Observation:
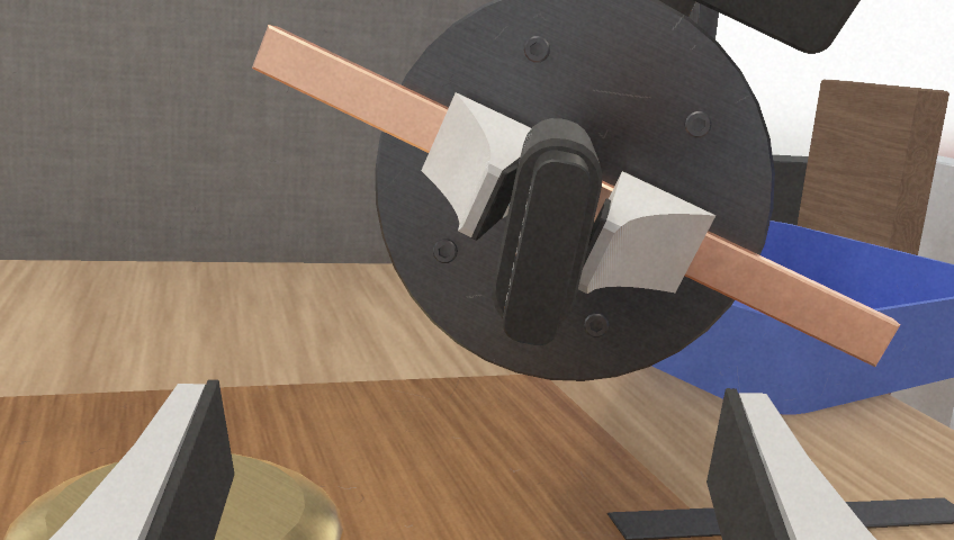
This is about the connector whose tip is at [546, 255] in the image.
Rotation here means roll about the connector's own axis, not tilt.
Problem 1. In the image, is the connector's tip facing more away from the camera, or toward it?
Toward
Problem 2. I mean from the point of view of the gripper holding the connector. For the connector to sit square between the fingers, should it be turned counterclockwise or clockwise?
Counterclockwise
